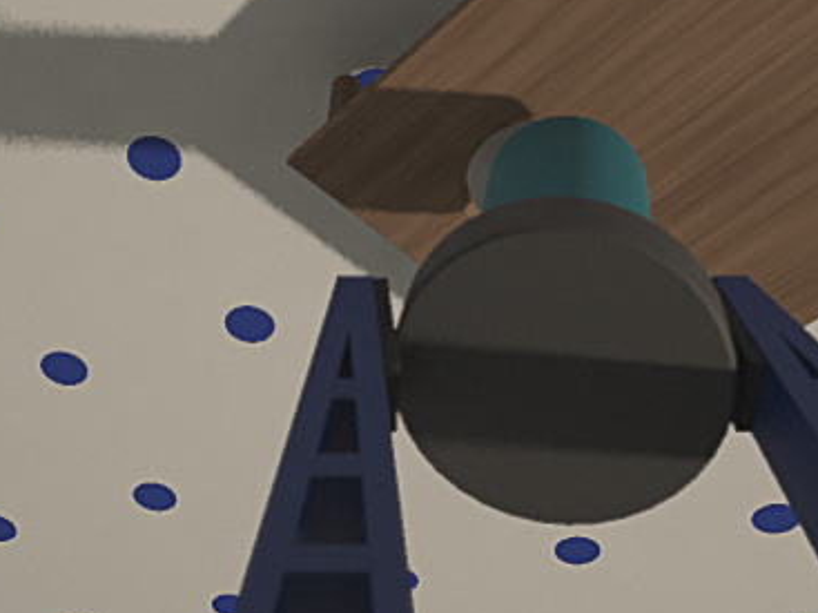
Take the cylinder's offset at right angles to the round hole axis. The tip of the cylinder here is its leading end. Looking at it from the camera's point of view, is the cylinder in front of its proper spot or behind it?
front
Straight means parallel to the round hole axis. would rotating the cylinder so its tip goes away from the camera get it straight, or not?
no
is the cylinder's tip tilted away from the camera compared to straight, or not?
yes
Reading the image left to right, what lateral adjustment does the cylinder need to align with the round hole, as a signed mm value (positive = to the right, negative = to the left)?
-4 mm
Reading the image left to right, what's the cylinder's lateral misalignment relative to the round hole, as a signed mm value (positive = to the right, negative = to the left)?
+4 mm
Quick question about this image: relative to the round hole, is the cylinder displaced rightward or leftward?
It's displaced rightward.
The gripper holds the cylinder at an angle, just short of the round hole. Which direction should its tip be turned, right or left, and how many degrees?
Left, 4 degrees
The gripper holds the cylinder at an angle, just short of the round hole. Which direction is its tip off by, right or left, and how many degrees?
Right, 4 degrees
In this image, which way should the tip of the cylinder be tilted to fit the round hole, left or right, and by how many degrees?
Left, 4 degrees
